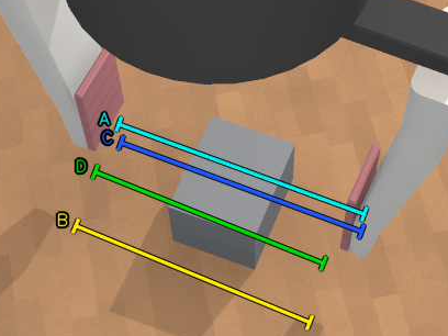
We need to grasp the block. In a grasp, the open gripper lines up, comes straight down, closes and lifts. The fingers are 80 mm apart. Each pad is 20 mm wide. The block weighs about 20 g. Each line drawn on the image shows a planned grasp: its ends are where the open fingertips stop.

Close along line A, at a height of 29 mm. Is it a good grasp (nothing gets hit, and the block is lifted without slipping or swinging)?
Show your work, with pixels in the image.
Open fingertips: (118, 124) and (364, 214)
Way in: clear.
Between the pads: nothing. They close 6 mm short of it.
Answer: No.
